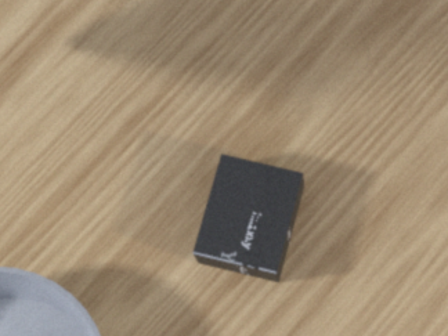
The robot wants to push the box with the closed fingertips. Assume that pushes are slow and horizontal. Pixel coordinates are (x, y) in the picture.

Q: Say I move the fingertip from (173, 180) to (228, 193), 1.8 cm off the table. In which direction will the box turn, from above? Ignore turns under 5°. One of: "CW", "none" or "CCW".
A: CW
